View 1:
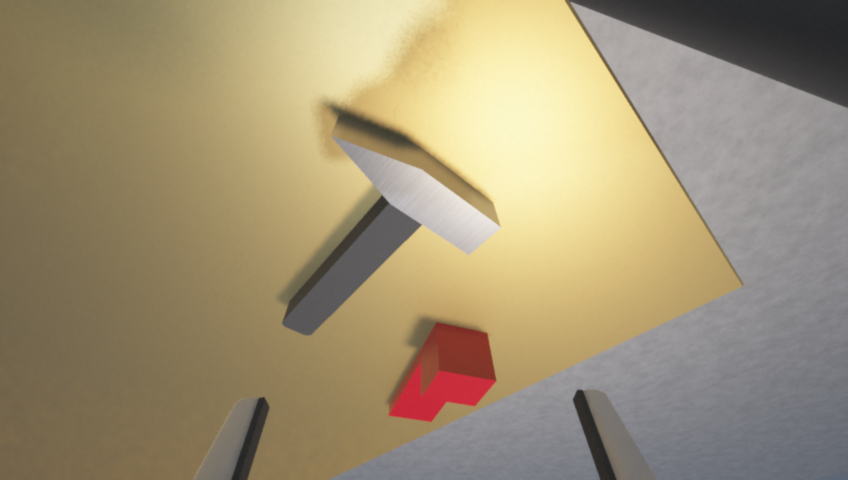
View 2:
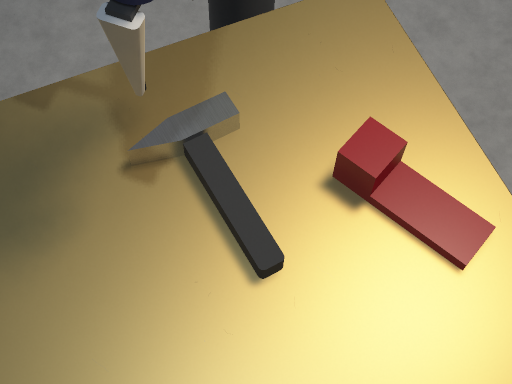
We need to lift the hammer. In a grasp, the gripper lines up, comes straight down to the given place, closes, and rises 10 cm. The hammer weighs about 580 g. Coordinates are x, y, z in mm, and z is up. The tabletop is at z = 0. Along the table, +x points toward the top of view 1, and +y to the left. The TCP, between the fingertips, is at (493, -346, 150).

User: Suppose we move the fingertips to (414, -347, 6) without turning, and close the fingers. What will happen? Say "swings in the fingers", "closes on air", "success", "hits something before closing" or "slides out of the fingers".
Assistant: hits something before closing
